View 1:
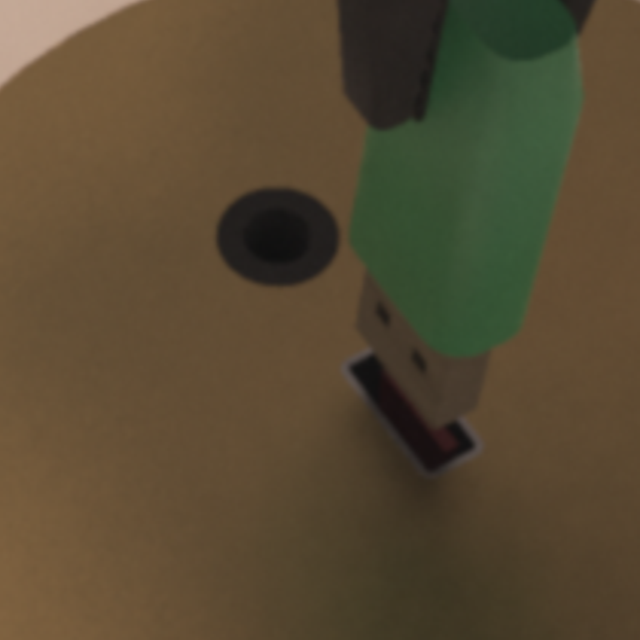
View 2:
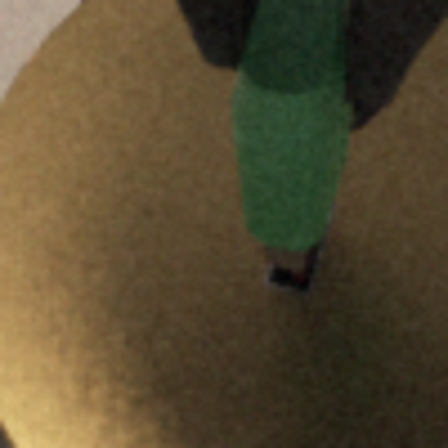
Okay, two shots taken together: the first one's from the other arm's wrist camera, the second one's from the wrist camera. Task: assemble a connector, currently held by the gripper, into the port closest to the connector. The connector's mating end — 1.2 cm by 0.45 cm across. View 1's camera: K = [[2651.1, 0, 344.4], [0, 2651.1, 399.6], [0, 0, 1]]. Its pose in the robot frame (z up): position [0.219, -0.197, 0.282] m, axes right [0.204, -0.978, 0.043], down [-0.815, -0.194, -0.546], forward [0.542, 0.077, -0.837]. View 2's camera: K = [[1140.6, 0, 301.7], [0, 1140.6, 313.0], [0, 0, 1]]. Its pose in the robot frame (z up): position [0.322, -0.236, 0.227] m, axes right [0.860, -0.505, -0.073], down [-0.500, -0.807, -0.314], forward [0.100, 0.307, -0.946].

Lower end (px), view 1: (415, 368)
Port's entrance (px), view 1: (411, 406)
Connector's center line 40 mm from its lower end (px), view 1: (488, 33)
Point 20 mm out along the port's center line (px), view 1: (427, 266)
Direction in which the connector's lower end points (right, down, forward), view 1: [-0.11, 0.58, 0.81]
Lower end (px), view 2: (297, 222)
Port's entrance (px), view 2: (300, 241)
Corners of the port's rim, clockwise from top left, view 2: (293, 192), (332, 200), (307, 292), (267, 283)
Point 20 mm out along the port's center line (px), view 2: (286, 172)
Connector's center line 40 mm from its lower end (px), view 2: (295, 51)
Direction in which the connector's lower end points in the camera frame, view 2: [0.00, 0.29, 0.96]
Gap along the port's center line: 5.6 mm
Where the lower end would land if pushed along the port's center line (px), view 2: (300, 240)
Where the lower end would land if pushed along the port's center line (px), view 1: (410, 405)
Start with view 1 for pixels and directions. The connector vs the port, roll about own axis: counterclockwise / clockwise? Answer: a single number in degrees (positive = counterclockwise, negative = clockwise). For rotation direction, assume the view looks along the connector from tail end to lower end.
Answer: -0.7
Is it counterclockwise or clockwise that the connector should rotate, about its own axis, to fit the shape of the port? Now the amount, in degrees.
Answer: Counterclockwise, 0.7°
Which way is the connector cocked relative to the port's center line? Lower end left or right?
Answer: Left
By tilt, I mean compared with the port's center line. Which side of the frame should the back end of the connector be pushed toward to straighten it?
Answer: Left
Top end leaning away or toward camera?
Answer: away
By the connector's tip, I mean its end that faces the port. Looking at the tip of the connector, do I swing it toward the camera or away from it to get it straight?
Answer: Away
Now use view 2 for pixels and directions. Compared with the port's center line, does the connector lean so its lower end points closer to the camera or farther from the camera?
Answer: Farther
